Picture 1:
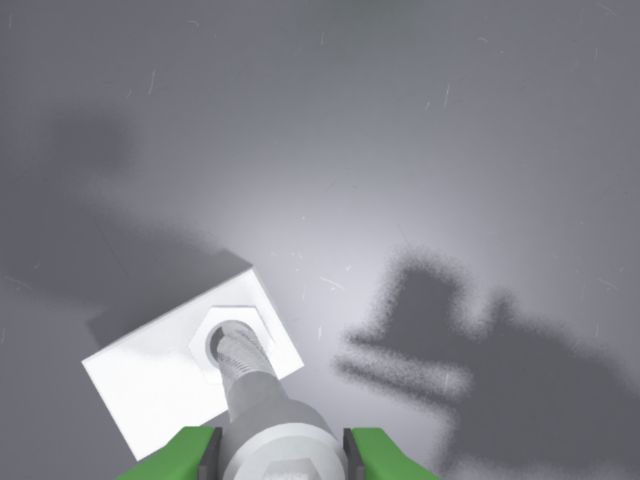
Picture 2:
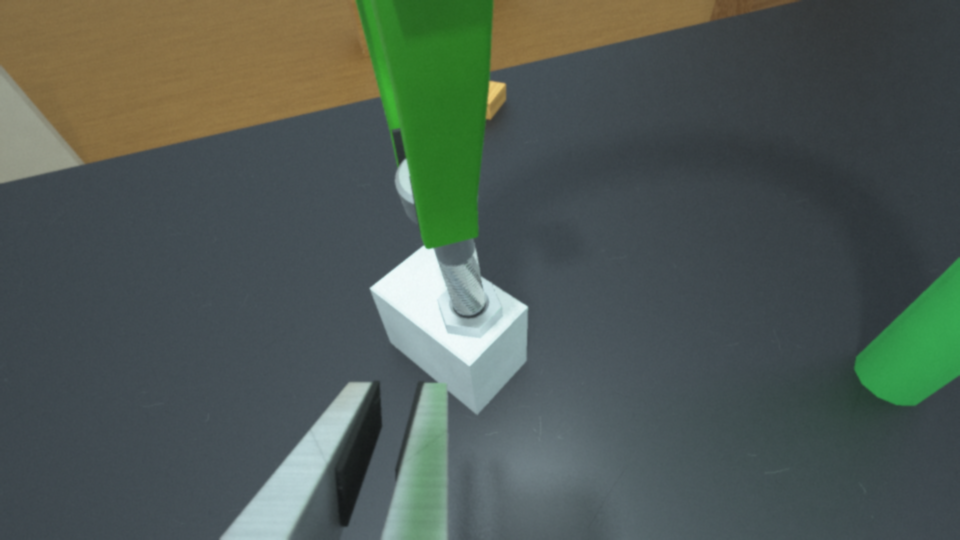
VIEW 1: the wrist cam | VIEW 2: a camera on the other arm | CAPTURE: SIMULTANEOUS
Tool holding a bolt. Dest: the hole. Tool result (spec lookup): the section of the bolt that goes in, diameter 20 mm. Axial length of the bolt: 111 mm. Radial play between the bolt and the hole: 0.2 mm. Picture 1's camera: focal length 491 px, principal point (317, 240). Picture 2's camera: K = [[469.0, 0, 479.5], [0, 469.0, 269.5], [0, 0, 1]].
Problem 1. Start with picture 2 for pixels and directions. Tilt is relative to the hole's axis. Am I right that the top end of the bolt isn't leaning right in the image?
Yes
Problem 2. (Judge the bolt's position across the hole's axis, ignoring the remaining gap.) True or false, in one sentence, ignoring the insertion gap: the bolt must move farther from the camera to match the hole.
True, it must move farther from the camera.
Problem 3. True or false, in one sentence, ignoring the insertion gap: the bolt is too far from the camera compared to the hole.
False, it is not too far from the camera.
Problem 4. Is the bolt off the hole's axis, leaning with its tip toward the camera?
No
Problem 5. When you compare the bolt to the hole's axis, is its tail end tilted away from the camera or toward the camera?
Toward
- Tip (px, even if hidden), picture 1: (238, 350)
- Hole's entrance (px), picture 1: (231, 345)
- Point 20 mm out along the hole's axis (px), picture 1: (228, 355)
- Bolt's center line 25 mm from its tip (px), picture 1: (245, 368)
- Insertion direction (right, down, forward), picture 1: [-0.11, 0.02, 0.99]
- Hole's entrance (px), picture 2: (469, 302)
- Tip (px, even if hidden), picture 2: (468, 300)
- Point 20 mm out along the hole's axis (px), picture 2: (466, 281)
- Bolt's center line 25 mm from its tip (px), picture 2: (463, 280)
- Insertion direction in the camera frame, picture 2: [0.06, 0.65, 0.76]
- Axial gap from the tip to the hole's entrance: 6 mm
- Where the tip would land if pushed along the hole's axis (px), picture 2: (469, 307)
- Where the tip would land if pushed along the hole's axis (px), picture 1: (239, 347)
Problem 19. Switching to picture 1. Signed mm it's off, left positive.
-4 mm
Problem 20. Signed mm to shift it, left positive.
4 mm
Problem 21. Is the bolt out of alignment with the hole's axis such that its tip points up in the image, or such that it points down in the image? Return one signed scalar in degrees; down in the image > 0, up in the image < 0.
-6
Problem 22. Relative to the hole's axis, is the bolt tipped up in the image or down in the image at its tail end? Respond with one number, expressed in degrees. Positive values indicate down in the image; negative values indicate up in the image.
6
